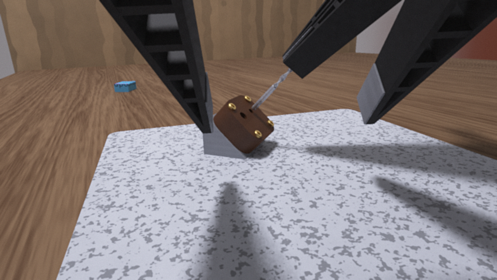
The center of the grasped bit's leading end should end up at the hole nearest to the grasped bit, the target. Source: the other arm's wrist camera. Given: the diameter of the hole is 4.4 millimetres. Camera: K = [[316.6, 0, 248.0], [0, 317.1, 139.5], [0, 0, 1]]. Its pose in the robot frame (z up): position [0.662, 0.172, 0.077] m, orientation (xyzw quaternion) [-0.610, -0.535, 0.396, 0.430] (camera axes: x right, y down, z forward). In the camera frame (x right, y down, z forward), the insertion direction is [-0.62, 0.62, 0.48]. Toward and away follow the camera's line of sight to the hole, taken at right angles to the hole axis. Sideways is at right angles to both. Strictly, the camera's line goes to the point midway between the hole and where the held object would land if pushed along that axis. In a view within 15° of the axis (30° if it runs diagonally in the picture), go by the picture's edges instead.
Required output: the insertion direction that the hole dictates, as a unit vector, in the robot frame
[-0.33, -0.61, -0.72]
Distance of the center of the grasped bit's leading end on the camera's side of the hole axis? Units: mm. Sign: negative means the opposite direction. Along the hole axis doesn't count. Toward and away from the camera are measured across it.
0
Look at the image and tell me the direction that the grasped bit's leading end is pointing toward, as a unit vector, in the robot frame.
[-0.33, -0.61, -0.72]
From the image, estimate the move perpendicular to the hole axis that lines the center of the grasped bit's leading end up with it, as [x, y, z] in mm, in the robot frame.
[0.2, -0.1, 0.0]
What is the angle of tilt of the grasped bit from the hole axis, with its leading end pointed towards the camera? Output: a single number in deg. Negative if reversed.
0
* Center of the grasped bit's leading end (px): [253, 108]
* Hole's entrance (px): [251, 111]
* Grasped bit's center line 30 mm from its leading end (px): [282, 78]
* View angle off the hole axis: 66°
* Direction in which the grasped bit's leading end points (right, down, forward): [-0.62, 0.62, 0.48]
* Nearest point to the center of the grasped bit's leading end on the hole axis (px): [253, 109]
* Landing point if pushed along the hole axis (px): [251, 111]
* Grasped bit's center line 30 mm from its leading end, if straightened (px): [282, 78]
